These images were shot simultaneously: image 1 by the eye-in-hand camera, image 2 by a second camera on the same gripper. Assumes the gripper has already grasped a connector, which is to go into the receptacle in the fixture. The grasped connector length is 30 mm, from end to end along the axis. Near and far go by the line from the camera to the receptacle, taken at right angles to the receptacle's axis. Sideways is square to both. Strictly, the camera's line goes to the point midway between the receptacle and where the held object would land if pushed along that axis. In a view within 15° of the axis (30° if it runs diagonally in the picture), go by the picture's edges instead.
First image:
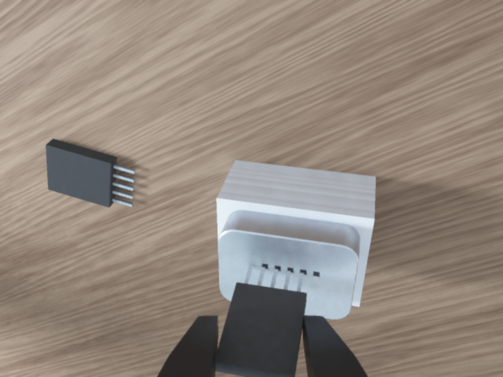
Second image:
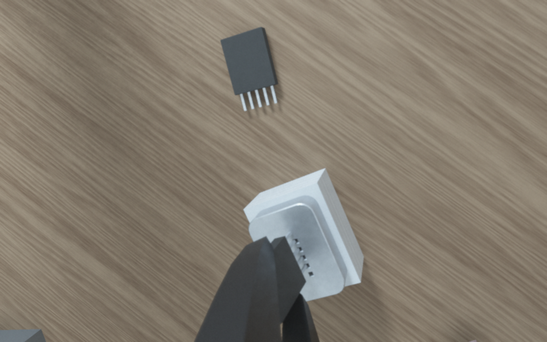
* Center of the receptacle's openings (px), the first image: (290, 270)
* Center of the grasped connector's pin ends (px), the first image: (276, 270)
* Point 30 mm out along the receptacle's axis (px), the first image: (269, 360)
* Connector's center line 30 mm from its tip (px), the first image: (254, 372)
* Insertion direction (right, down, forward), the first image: [0.22, -0.53, 0.82]
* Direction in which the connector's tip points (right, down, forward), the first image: [0.20, -0.67, 0.72]
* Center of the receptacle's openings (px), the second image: (303, 257)
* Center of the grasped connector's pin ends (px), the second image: (298, 249)
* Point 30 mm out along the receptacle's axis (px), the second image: (283, 304)
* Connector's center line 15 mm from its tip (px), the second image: (282, 271)
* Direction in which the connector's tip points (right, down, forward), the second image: [0.41, -0.32, 0.85]
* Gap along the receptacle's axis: 0 mm
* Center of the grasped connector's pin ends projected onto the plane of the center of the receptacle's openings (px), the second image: (298, 249)
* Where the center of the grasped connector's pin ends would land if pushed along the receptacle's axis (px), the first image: (276, 269)

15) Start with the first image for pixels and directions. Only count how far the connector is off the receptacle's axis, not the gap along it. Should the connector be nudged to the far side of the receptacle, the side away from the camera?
No

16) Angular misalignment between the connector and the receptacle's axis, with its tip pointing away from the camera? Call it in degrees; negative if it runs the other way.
-9

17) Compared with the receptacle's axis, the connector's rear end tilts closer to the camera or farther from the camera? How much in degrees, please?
Farther, 9°

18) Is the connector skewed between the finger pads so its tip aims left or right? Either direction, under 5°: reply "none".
Right

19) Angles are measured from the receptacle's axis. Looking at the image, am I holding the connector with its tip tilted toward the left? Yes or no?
Yes

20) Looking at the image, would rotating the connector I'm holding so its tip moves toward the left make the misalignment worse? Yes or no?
Yes

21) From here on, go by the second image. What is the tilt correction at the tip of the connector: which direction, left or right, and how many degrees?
Left, 6°

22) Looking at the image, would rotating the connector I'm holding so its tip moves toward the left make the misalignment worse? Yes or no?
No

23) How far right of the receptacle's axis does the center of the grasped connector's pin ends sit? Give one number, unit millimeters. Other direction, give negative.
-3
